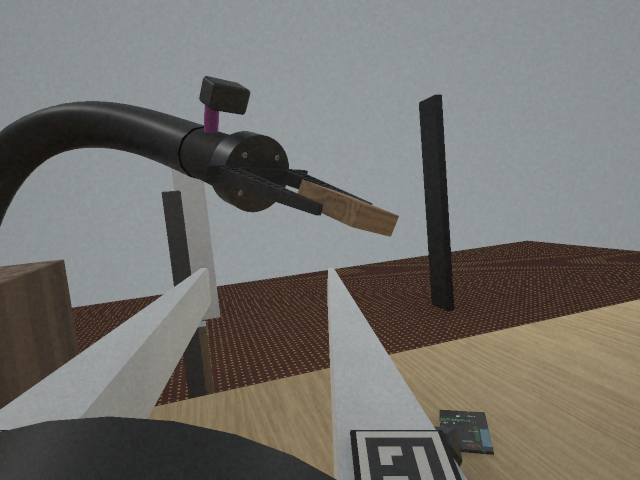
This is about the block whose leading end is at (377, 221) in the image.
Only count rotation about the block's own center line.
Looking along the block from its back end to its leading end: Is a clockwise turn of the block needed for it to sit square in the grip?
yes
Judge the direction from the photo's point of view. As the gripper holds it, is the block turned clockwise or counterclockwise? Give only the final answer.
clockwise
